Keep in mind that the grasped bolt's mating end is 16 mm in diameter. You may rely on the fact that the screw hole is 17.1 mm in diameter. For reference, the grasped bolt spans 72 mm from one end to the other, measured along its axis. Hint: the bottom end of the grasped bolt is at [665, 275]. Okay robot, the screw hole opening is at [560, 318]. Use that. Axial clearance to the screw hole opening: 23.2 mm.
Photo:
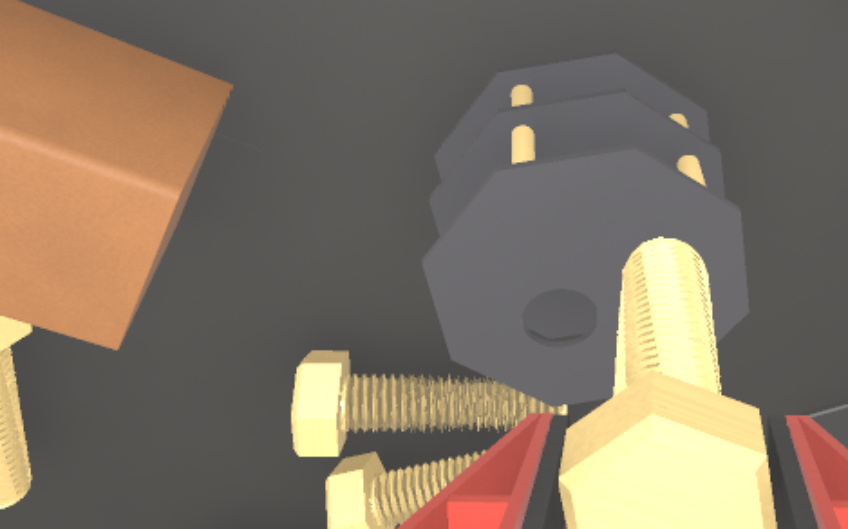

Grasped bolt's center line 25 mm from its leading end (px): [666, 338]
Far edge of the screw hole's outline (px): [564, 346]
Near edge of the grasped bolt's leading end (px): [662, 239]
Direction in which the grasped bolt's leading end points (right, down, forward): [0.06, -0.28, 0.96]
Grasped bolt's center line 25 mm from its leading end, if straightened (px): [685, 371]
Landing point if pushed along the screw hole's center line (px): [650, 203]
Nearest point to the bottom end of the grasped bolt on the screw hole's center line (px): [565, 396]

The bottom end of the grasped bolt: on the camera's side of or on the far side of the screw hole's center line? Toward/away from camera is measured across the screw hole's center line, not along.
Camera's side

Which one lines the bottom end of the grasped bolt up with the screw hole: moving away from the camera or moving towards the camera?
Away

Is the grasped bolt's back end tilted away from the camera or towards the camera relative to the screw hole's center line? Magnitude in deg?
15.9° towards

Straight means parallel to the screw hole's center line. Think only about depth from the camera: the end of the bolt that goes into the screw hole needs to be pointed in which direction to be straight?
Toward the camera

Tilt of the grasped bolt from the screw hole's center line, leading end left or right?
Right
